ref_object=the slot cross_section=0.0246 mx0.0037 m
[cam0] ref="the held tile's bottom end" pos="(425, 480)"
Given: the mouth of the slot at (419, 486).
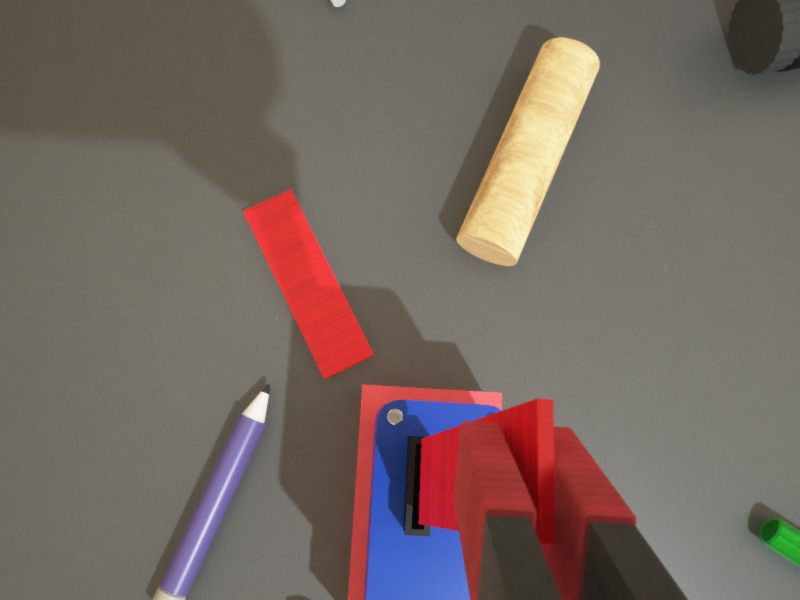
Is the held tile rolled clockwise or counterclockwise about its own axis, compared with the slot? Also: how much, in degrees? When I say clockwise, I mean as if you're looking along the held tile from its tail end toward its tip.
clockwise, 0.3°

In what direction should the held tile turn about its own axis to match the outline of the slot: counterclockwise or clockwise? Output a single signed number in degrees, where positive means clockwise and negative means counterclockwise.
-0.3

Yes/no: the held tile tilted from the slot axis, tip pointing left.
yes

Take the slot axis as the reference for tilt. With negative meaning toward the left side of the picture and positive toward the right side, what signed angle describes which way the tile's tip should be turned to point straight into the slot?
+8.8°

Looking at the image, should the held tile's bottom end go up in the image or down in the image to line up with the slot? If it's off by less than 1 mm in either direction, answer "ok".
down

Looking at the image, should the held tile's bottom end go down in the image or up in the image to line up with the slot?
down

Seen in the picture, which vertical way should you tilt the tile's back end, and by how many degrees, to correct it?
Down, 6.9°

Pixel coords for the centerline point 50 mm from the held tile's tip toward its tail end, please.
(480, 475)

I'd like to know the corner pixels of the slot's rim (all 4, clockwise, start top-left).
(415, 443), (428, 444), (424, 529), (411, 529)

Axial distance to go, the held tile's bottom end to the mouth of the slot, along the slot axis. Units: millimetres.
Can't tell exactly when looking along the axis: roughly 0 to 8 mm. A look from the side would help.

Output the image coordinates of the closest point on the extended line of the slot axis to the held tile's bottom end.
(421, 488)
